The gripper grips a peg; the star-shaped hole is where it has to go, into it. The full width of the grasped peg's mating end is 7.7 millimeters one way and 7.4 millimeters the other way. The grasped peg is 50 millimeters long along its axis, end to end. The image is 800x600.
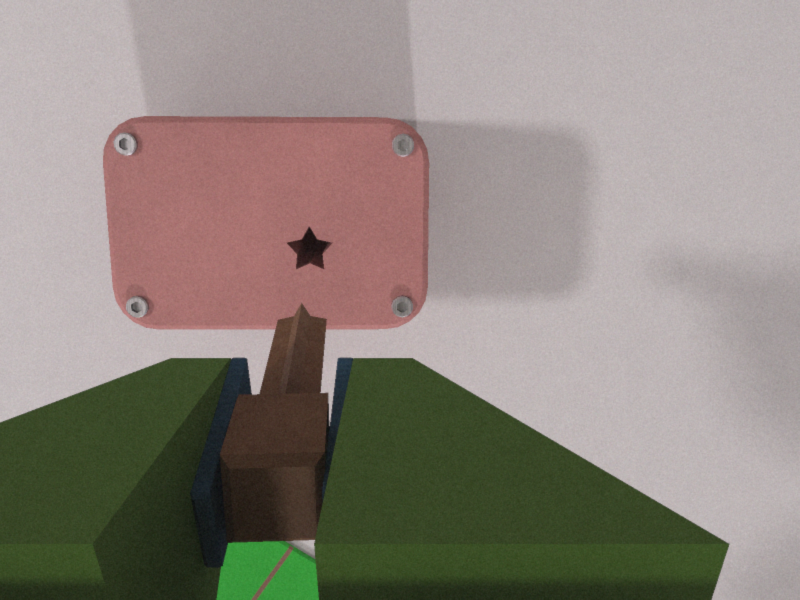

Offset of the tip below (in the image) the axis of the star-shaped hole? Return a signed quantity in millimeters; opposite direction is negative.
5.7

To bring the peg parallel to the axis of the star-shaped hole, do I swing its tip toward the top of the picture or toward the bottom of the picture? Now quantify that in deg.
7° down

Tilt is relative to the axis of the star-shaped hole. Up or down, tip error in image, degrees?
Up 7°

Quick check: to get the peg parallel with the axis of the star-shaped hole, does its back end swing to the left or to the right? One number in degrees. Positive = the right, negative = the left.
-2

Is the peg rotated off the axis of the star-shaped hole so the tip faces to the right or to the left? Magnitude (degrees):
2° left

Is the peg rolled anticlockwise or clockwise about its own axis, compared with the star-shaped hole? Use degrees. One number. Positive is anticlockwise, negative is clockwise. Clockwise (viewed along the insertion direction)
0

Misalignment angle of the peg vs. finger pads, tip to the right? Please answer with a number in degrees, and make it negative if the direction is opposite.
-3
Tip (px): [302, 326]
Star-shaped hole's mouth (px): [309, 250]
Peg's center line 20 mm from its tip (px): [294, 379]
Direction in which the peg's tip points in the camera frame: [-0.06, -0.34, 0.94]
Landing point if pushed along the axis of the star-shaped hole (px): [322, 276]
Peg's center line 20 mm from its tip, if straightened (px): [288, 363]
